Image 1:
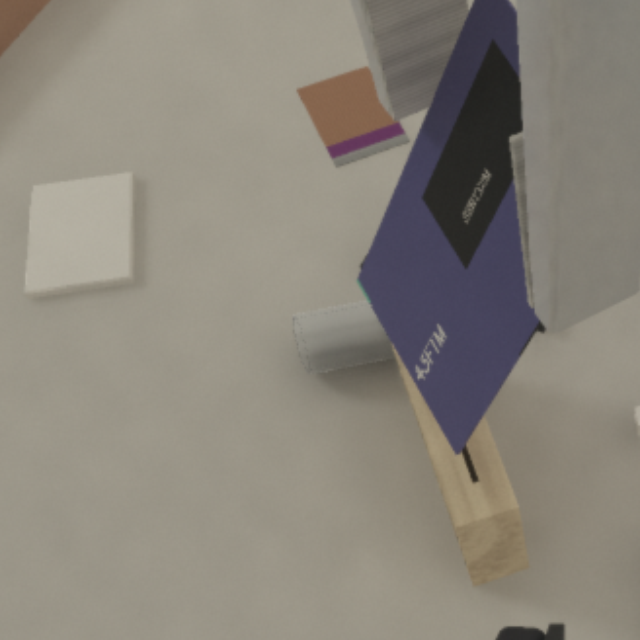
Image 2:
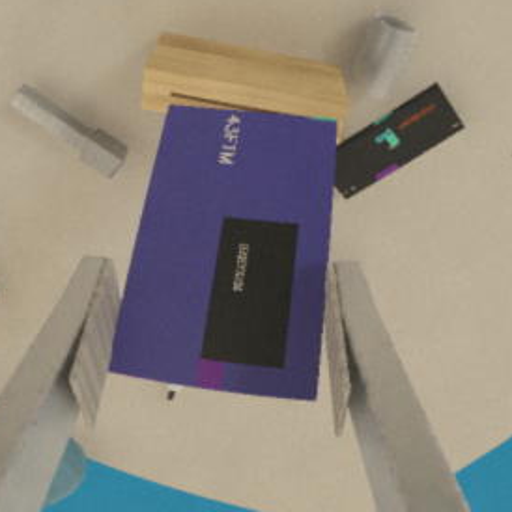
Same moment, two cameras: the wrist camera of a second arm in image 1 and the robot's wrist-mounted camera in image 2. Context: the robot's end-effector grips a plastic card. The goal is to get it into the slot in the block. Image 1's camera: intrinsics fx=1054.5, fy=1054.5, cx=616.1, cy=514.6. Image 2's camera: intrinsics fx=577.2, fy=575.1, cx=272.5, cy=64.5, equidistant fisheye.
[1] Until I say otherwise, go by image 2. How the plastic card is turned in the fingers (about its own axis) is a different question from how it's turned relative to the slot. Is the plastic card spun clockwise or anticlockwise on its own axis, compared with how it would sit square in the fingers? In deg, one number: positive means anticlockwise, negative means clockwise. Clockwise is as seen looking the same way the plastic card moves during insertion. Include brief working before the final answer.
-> Across its tip, its midline runs from (173, 105) to (333, 118)
Square in the fingers, that would run from (173, 103) to (333, 119)
So it's rolled about 2° anticlockwise
Answer: 2
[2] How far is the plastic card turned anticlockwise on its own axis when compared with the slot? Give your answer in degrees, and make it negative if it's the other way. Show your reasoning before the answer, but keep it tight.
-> Across its tip, its midline runs from (173, 105) to (333, 118)
Matched to the slot, that would run from (172, 96) to (330, 127)
So it's rolled about 11° anticlockwise
Answer: 11
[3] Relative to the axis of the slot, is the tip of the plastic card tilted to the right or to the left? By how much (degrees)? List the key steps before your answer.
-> Tip at (252, 112)
50 mm back along its center line: (228, 261)
If it were straight, that would be at (247, 207)
The difference has a component of 17.2 px to the left
At about 3.91 px/mm, that's 17.2 / 3.91 = 4.4 mm
Its tail end leans asin(4.4 / 50) = 5° that way, so its tip points to the right
Answer: Right, 5 degrees
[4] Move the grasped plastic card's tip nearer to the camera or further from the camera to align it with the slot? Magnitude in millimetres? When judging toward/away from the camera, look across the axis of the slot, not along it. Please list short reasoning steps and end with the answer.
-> Image 2: tip at (252, 112), slot at (248, 108)
Image 1: tip at (406, 365), slot at (444, 394)
Let g be the gap along the axis, d the offset away from image 2's camera, and s the offset to the right in image 2
s ≈ 1.3 mm
In image 2 it looks 1.0 mm out along the axis: 0.46 g + 0.89 d - 0.01 s = 1.0
In image 1 it looks -7.2 mm across the axis (right is positive): 0.98 d - 0.22 s = -7.2
Solving: g = 15.9 mm, d = -7.1 mm
Answer: Further, 7.1 mm
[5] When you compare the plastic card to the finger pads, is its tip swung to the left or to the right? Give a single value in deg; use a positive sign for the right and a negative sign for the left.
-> 7
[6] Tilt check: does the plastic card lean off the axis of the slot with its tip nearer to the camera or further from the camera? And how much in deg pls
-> Nearer, 29 degrees
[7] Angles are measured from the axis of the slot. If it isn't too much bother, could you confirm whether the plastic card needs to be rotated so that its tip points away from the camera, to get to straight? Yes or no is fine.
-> Yes
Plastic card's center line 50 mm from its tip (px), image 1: (483, 213)
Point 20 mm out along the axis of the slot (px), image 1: (432, 348)
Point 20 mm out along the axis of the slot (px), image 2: (246, 137)
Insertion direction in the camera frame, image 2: [-0.01, -0.39, 0.92]
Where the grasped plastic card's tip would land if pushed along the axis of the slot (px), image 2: (253, 90)
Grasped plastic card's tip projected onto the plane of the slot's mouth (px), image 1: (417, 401)
